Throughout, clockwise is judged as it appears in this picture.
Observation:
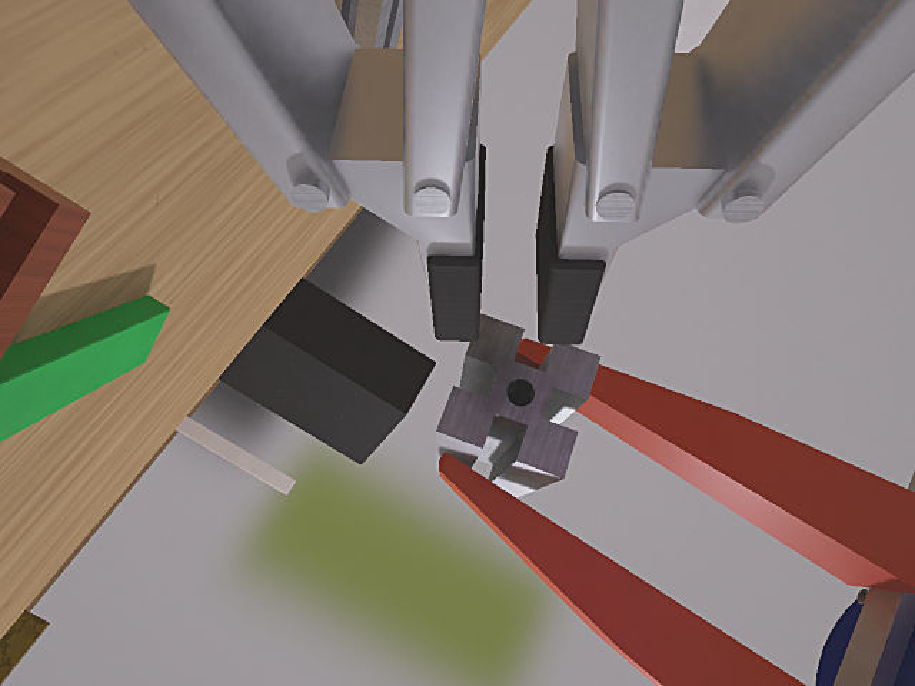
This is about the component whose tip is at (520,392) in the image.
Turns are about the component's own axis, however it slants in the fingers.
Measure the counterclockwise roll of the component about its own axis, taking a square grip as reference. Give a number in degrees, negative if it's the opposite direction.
12.6
